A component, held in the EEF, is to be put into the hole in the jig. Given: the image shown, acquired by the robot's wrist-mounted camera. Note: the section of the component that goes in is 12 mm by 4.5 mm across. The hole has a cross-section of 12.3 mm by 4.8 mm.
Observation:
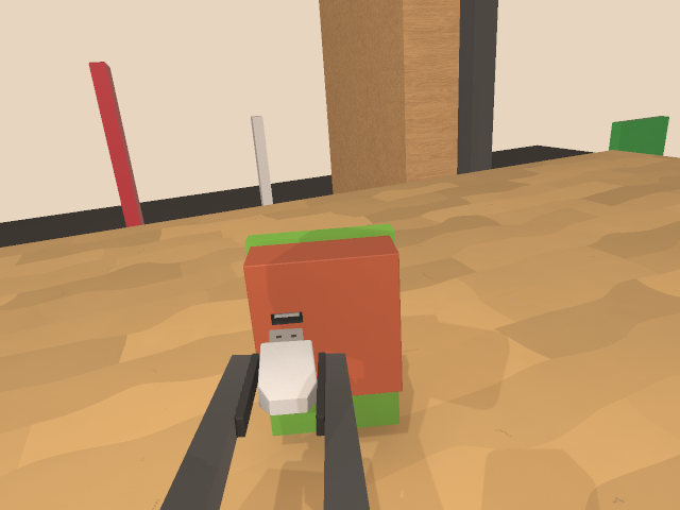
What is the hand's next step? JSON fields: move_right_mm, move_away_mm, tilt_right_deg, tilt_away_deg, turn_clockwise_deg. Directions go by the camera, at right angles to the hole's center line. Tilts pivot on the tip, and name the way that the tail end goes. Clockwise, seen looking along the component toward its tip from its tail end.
{"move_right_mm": -0.3, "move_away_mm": -0.9, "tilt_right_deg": -4, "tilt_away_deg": 1, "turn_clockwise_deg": -4}
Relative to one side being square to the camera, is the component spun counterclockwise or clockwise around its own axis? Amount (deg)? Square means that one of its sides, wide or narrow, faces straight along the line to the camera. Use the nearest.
counterclockwise, 1°
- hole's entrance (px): [286, 318]
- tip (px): [286, 334]
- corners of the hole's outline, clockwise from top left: [270, 314], [302, 311], [303, 322], [271, 325]
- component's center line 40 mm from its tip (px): [288, 401]
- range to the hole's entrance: 18.7 cm
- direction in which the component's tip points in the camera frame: [-0.12, -0.33, 0.94]
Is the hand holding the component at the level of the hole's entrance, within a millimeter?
no
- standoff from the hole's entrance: 0.0105 m
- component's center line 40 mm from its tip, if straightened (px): [279, 403]
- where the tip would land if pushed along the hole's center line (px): [287, 320]
